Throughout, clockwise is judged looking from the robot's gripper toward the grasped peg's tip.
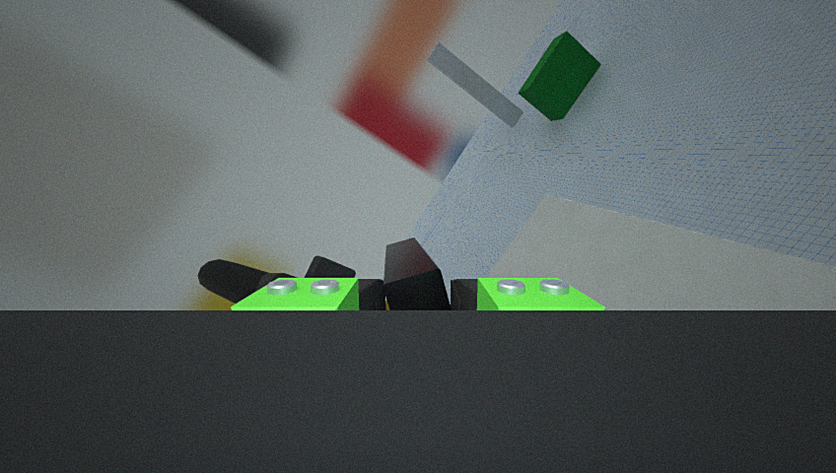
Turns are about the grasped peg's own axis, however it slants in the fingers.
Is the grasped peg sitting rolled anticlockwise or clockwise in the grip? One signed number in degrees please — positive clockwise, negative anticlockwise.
-15

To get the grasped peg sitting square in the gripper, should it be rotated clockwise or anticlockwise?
clockwise
